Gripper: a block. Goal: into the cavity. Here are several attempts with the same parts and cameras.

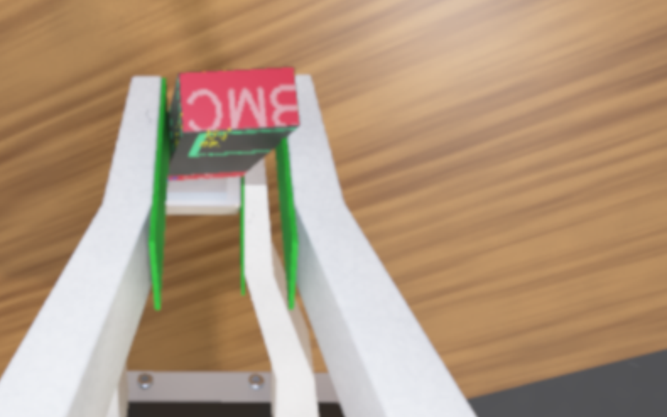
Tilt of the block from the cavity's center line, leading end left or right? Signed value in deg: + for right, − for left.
-6
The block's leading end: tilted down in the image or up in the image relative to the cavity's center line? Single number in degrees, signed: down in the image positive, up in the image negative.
0
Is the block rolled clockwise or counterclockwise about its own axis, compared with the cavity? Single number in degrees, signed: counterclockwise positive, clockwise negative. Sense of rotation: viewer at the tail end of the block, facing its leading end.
4
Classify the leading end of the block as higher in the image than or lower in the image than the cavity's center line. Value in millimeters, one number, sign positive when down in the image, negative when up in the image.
-0.3
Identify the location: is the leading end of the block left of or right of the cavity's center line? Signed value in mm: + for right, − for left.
3.3
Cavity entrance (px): (189, 171)

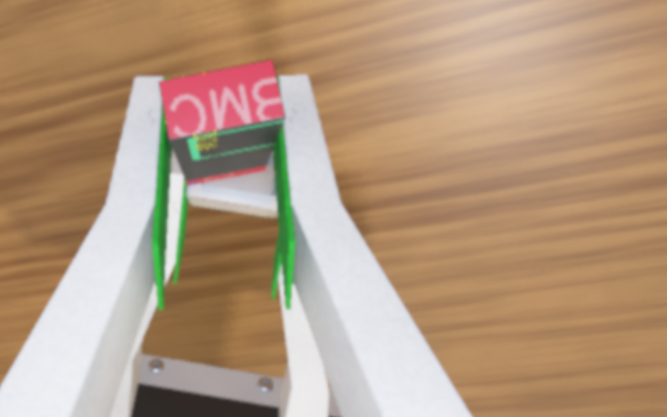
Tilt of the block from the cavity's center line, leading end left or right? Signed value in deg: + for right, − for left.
0
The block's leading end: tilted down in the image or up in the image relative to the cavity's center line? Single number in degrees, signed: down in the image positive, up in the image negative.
0
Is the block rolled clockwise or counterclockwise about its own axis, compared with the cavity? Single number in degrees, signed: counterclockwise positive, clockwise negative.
19
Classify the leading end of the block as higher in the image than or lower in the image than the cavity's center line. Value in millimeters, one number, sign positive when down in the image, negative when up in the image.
-0.1
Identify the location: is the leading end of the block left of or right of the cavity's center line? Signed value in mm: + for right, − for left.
-4.3
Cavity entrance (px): (240, 169)

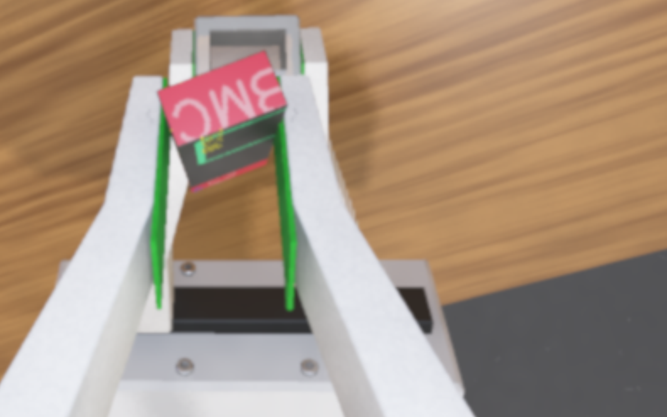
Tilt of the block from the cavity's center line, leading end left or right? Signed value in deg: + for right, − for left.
0
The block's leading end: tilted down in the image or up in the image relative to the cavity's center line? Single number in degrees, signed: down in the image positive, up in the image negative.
5
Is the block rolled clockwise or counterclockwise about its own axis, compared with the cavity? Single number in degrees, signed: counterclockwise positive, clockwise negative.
21
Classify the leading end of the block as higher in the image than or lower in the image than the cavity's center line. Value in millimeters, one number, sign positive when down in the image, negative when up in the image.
24.8
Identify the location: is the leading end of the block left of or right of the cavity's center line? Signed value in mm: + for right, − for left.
-6.1
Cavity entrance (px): (247, 49)

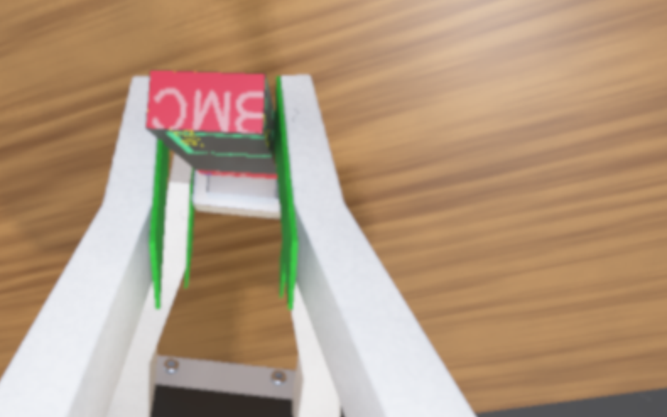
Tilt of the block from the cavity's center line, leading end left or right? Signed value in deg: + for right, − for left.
6
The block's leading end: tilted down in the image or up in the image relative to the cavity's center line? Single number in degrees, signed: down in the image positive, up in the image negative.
1
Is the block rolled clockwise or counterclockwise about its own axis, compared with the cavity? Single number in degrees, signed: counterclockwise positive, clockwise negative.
2
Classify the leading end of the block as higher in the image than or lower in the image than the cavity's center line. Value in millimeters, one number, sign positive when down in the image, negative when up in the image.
-1.2
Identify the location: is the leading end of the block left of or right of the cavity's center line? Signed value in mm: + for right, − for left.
-1.1
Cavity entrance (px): (243, 175)

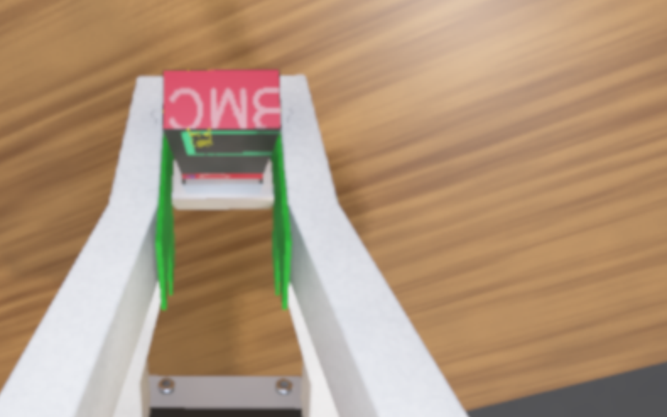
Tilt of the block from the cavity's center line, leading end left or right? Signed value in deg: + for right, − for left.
0
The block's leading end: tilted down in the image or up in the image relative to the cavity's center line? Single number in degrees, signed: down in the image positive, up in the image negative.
0
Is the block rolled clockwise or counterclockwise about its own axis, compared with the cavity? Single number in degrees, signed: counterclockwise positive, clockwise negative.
0
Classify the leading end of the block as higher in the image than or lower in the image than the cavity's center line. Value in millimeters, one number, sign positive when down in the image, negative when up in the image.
0.0
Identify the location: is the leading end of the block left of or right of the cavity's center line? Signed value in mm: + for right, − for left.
0.0
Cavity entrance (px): (222, 161)

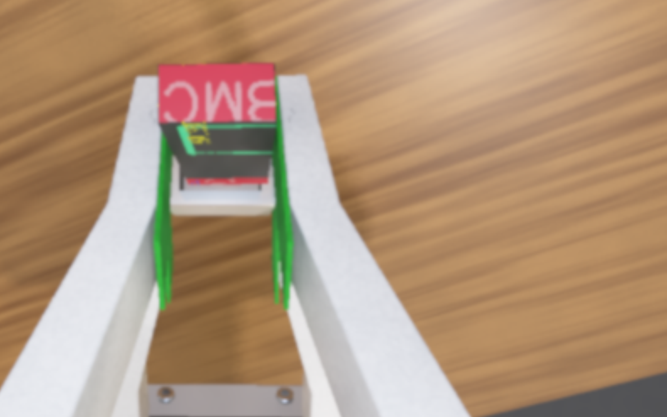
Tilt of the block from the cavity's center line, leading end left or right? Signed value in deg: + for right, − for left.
1
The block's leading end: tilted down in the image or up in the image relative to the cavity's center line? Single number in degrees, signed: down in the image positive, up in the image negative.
2
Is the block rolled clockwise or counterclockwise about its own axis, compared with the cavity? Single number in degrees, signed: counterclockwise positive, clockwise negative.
0
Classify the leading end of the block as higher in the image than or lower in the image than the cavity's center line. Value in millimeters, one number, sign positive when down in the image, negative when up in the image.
-0.3
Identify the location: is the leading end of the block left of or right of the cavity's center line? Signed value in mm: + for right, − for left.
1.7
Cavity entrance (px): (220, 167)

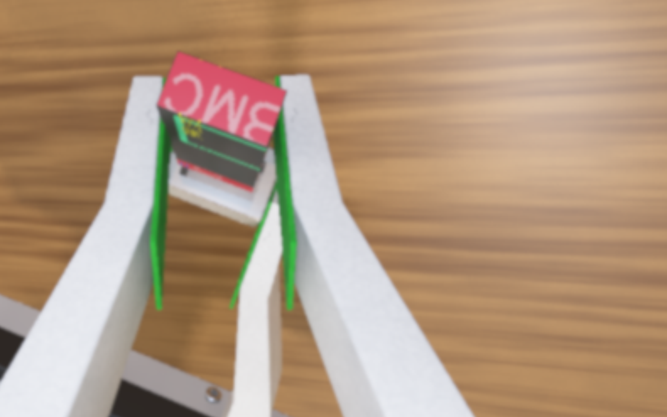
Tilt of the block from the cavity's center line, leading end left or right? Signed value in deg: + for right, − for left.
0
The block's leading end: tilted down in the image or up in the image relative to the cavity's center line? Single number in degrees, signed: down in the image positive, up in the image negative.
0
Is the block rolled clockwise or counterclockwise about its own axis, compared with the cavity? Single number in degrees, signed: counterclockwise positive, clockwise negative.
0
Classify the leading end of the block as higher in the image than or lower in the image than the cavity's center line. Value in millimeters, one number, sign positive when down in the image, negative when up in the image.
-0.2
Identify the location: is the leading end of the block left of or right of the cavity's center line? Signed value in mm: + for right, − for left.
-0.1
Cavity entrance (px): (222, 167)

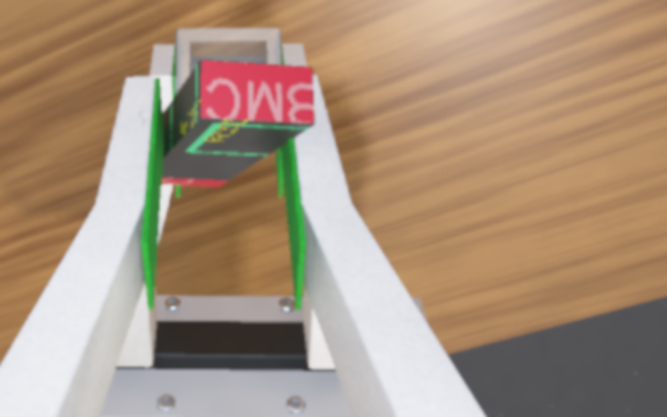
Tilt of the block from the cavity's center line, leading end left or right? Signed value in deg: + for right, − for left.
-13
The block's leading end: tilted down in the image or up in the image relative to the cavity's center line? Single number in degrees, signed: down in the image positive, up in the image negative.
2
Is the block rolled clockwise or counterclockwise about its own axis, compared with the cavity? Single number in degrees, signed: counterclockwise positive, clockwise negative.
-1
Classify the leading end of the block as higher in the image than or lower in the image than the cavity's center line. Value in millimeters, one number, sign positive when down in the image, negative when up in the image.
23.8
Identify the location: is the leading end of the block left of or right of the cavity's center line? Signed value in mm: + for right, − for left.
-10.2
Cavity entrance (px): (228, 61)
